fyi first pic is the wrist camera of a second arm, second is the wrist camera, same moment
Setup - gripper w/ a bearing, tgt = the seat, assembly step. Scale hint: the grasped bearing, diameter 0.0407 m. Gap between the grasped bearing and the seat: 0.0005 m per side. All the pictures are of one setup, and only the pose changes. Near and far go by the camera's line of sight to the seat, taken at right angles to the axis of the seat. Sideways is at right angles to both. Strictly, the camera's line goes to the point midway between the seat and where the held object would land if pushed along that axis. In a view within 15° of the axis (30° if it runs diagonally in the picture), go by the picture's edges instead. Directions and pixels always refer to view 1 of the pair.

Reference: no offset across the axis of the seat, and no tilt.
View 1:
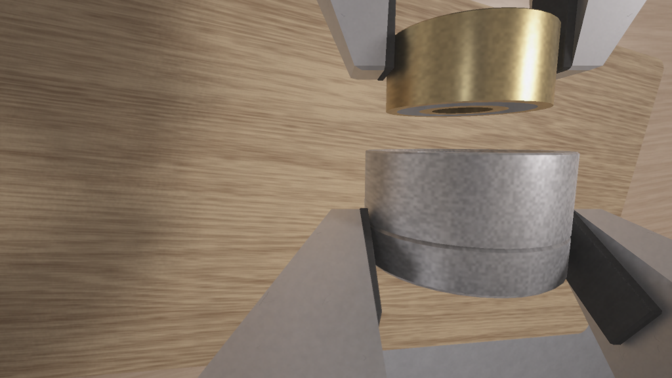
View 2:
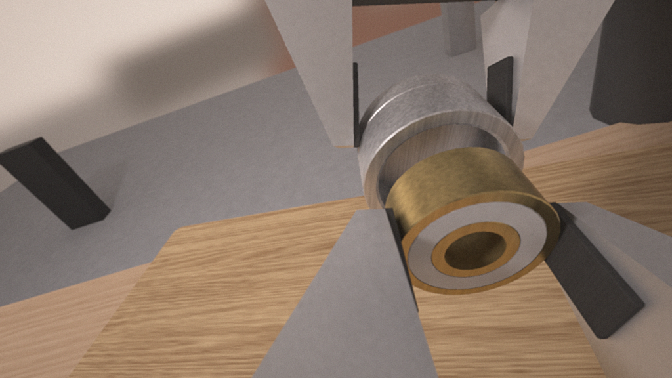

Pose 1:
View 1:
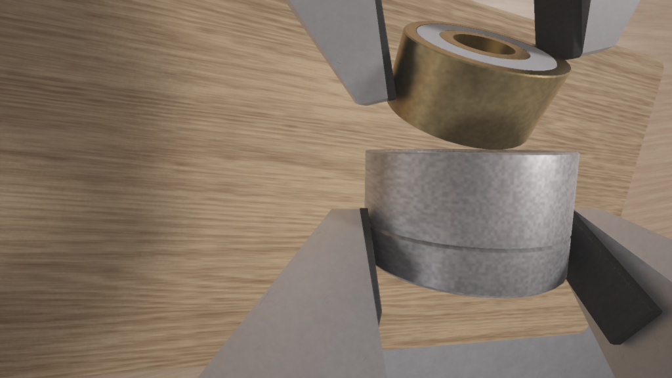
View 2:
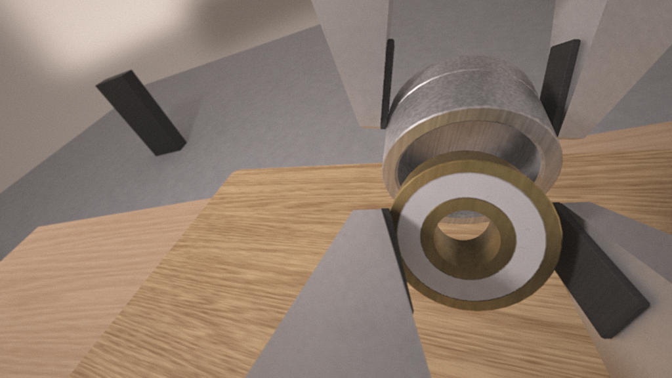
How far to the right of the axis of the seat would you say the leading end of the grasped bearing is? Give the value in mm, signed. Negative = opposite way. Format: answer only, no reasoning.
-1.7

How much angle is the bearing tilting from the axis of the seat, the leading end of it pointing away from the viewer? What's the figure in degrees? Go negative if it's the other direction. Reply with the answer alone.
28

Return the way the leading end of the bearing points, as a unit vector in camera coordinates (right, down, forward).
[-0.13, 0.75, 0.64]

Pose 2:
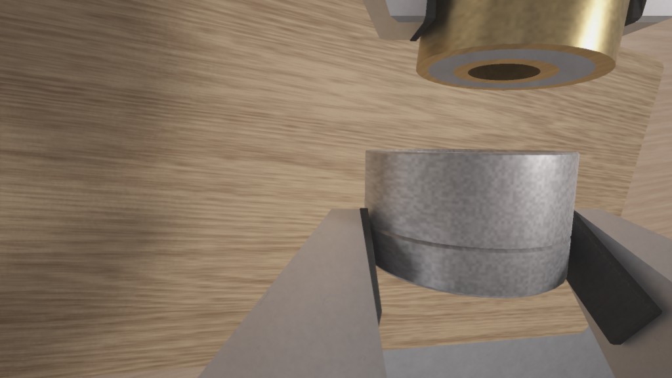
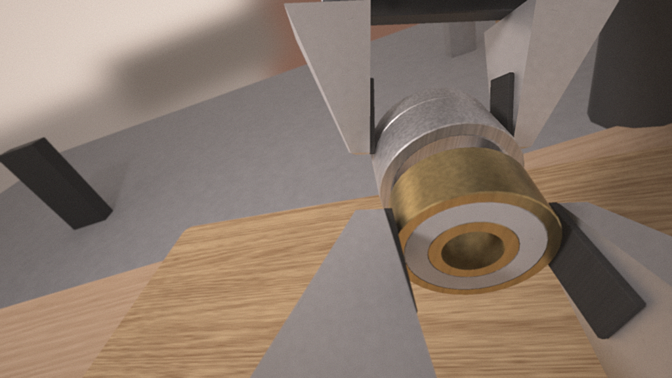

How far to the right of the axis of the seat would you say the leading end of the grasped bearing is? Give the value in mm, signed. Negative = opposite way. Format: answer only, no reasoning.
8.9

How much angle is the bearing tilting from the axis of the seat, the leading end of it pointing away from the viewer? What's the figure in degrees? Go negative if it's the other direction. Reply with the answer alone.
-3

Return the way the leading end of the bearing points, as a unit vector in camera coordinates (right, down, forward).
[-0.11, 0.99, 0.12]
